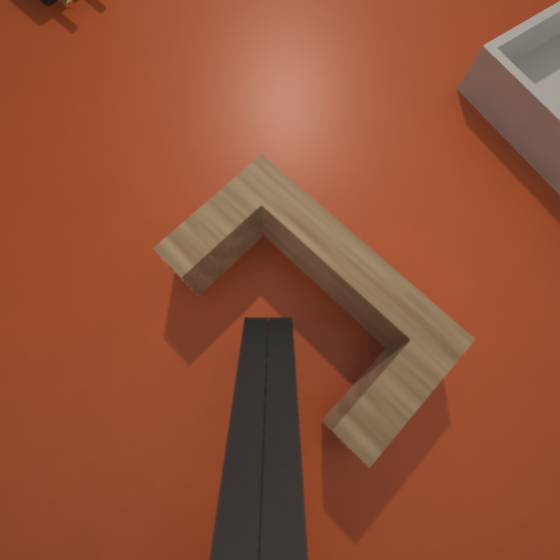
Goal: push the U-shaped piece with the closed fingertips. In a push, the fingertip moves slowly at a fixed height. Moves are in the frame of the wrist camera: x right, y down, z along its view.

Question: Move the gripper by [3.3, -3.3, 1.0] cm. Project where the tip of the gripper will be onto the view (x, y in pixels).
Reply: [349, 255]

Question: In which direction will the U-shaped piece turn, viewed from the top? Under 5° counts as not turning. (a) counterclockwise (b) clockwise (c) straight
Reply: c

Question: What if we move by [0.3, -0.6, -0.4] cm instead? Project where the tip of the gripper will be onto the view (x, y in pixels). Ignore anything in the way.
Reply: [277, 324]

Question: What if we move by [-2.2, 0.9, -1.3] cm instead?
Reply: [202, 374]
